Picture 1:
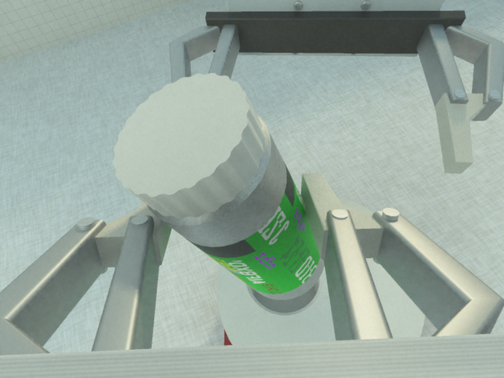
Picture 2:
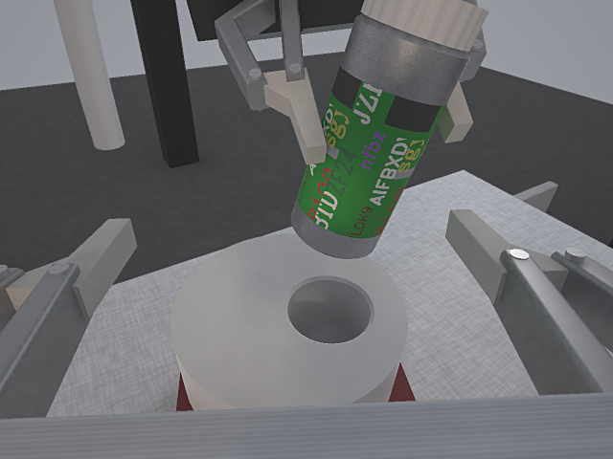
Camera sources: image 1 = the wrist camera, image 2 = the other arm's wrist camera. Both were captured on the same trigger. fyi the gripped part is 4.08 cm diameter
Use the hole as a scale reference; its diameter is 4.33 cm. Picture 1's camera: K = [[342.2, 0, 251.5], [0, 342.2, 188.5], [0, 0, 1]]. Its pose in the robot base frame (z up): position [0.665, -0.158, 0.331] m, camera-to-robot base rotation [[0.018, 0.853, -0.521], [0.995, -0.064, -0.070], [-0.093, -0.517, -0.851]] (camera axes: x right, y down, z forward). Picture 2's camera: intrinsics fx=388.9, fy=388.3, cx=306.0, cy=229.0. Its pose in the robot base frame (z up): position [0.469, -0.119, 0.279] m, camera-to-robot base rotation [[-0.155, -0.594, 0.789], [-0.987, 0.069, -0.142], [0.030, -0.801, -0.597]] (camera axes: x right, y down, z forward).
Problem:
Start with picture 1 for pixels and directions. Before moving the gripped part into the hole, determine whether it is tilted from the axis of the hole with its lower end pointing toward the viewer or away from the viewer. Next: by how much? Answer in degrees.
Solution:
0°
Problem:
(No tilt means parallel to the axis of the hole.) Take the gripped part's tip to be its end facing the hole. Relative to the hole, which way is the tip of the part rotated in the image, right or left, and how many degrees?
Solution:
Right, 15 degrees
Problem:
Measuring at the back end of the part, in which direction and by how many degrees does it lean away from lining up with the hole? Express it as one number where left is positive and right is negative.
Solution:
+15°
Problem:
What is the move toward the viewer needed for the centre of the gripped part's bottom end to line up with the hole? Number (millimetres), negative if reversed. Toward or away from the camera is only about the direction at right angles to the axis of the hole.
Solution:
-5.3
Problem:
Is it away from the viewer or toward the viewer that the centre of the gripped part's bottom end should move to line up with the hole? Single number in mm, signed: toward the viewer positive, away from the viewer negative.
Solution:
-5.3
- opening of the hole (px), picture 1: (283, 274)
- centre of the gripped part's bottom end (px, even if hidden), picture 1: (284, 257)
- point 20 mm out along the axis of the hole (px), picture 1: (283, 263)
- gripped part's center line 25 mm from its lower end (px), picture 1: (268, 238)
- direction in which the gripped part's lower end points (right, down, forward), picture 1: [0.35, 0.49, 0.80]
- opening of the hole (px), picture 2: (329, 306)
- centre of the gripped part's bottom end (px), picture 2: (332, 232)
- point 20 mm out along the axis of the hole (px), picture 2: (331, 278)
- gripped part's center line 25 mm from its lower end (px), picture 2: (351, 186)
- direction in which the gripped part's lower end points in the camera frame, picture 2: [-0.28, 0.79, 0.55]
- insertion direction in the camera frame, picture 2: [-0.03, 0.80, 0.60]
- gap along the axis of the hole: 44.5 mm
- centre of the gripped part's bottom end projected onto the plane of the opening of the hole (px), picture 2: (326, 299)
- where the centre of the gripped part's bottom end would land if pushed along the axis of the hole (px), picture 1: (285, 283)
